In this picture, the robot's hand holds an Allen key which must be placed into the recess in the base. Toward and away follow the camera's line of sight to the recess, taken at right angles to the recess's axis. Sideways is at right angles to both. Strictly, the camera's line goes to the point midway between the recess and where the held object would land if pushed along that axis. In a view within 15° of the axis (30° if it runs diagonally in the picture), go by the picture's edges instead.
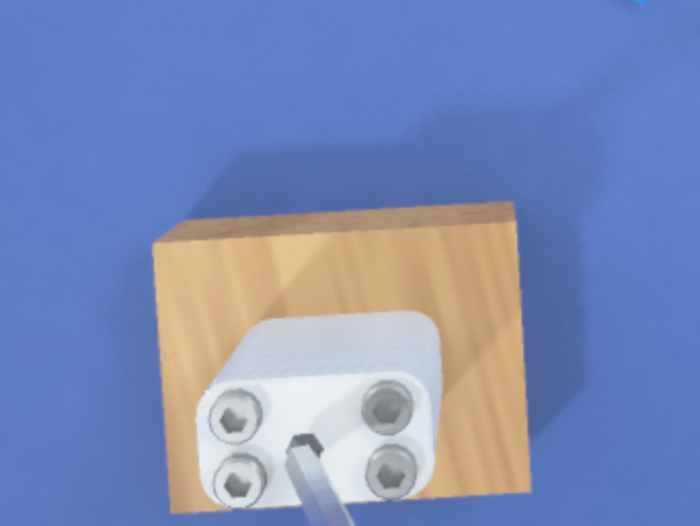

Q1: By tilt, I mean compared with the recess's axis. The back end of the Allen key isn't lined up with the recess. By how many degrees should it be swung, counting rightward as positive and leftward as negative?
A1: -20°
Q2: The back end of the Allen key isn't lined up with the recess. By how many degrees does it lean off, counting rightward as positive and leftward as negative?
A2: +20°
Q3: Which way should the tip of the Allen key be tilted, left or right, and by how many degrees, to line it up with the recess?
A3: Right, 20 degrees
